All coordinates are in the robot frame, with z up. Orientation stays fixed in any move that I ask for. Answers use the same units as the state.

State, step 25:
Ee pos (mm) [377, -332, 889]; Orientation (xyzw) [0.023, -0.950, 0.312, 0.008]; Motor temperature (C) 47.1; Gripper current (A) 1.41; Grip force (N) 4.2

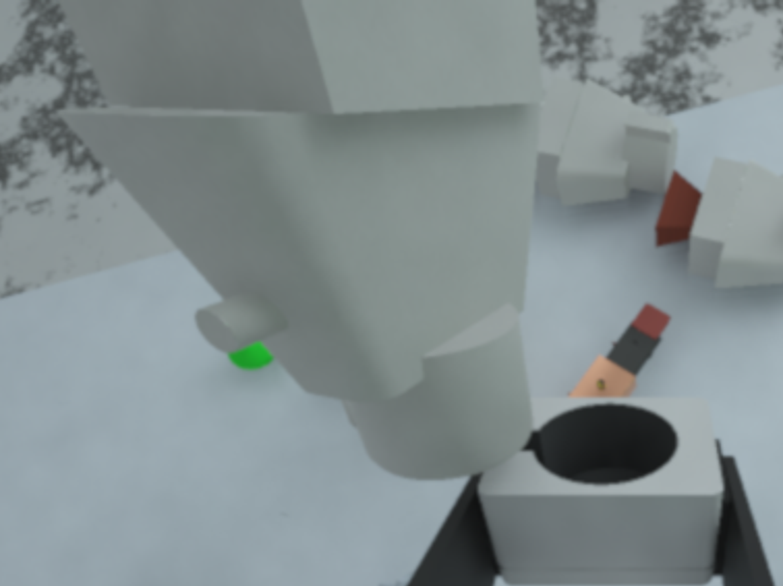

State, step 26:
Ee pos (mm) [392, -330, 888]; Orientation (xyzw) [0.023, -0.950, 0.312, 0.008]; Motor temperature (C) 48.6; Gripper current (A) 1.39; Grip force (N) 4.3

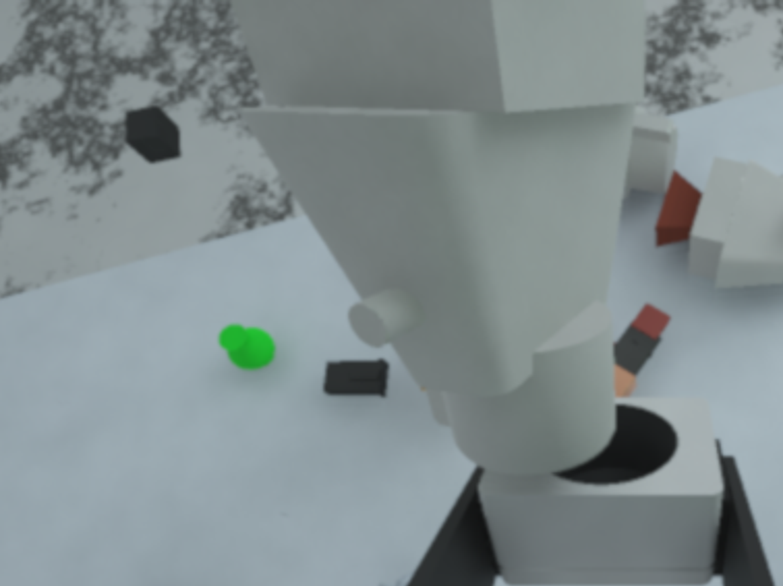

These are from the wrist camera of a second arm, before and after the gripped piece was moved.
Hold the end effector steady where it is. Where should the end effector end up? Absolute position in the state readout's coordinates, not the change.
[392, -330, 888]
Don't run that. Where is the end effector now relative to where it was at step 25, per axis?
[15, 2, -1]
